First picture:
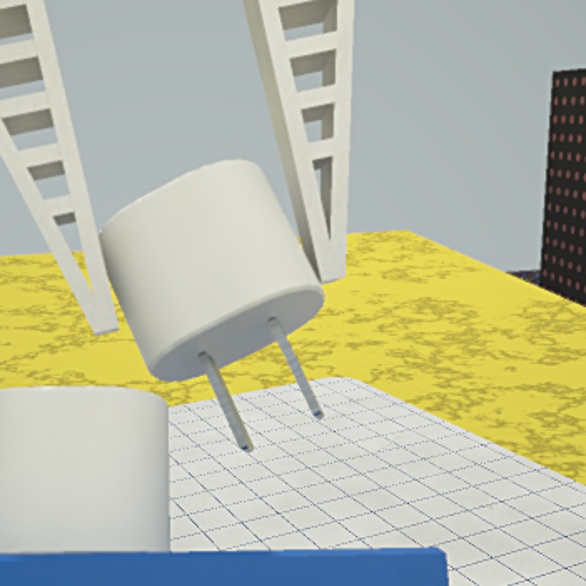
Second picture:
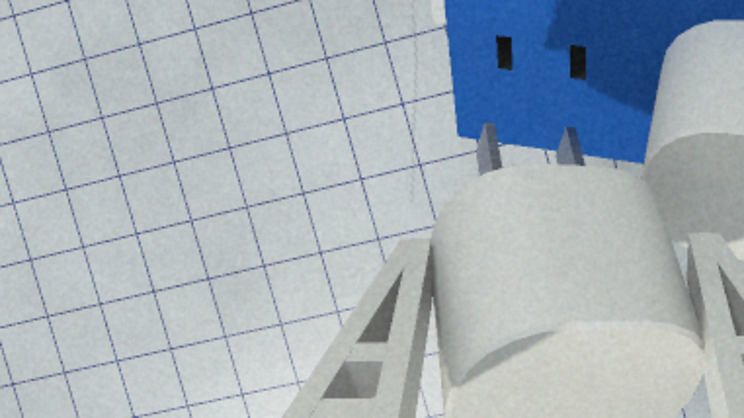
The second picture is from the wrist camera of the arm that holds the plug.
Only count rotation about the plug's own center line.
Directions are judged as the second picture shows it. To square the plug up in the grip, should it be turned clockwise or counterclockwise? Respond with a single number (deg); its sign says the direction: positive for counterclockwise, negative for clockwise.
16
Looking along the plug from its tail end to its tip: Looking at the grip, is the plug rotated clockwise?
yes
